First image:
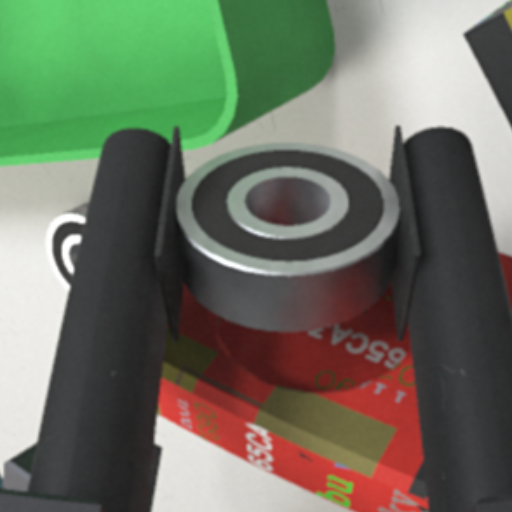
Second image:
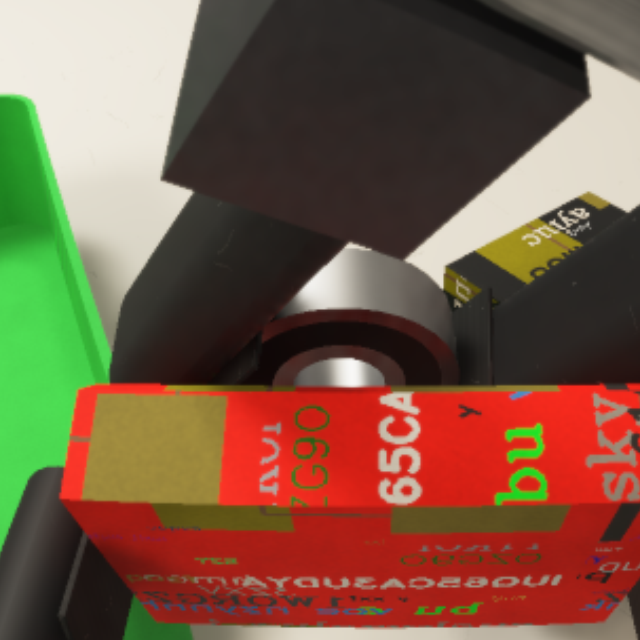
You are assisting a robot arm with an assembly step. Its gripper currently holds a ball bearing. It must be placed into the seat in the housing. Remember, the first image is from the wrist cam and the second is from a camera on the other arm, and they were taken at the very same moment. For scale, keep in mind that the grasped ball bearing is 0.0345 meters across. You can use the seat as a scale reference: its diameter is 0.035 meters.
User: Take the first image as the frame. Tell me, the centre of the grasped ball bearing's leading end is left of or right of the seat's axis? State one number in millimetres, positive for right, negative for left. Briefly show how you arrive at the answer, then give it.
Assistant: Leading end at (287, 256), seat at (318, 303)
Gap along the axis ≈ 11.6 mm
Pushed straight in, it lands at (287, 302)
Its miss has a component of 31.2 px left
Scale that way ≈ 5.92 px/mm
Offset = 31.2 / 5.92 = 5.3 mm
So: -5.3

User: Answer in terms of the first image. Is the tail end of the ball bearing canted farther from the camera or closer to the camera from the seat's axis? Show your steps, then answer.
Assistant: Leading end at (287, 256)
10 mm back along its center line: (287, 206)
If it were straight, that would be at (287, 211)
The difference has a component of 6.0 px farther from the camera
At about 4.52 px/mm, that's 6.0 / 4.52 = 1.3 mm
Its tail end leans asin(1.3 / 10) = 7° that way, so its leading end points closer to the camera
So: Farther
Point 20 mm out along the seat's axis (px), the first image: (321, 221)
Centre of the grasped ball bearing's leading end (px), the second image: (339, 386)
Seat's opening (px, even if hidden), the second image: (372, 466)
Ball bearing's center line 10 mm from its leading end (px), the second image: (337, 332)
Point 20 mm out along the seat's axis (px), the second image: (372, 344)
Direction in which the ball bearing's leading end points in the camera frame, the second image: [0.06, 0.76, -0.65]
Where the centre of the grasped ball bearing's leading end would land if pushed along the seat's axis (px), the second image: (337, 460)

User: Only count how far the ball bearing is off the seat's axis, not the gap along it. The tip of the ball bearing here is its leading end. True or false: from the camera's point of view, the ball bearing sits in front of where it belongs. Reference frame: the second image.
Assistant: True

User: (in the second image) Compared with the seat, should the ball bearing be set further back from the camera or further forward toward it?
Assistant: Further back
